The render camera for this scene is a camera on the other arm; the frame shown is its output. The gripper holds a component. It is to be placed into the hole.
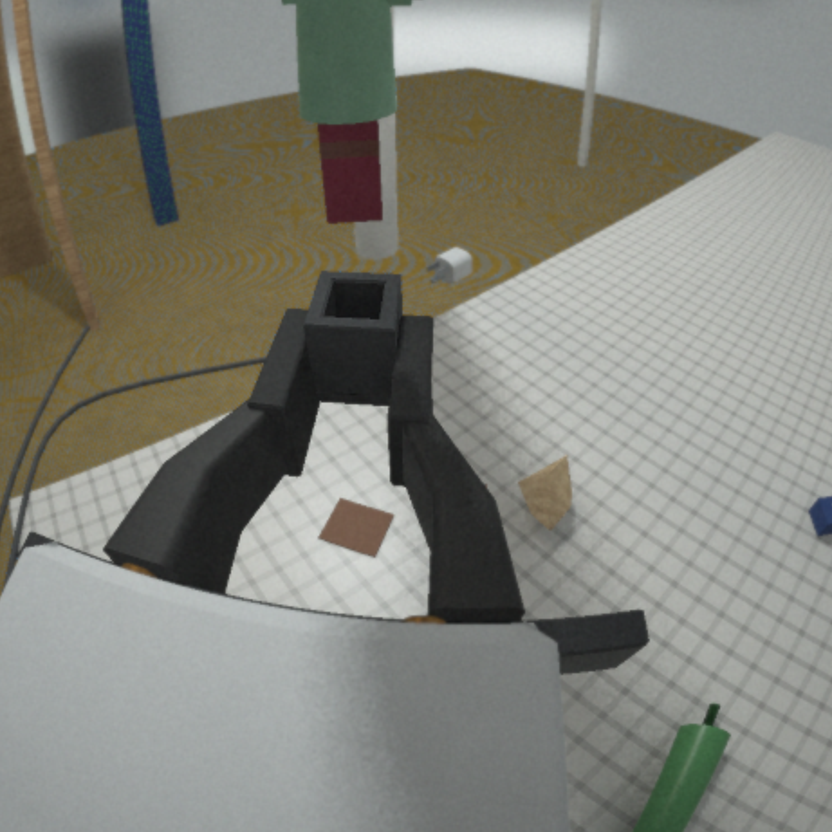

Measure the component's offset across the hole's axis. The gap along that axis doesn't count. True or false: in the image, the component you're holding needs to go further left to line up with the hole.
True
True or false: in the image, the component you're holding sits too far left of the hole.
False
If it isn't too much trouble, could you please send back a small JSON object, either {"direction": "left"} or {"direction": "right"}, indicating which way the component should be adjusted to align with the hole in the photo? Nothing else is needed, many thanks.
{"direction": "left"}
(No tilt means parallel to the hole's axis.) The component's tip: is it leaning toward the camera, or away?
toward
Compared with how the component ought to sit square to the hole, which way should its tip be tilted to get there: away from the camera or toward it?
Away from the camera
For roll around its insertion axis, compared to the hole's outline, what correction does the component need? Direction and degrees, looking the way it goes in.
Clockwise 8°
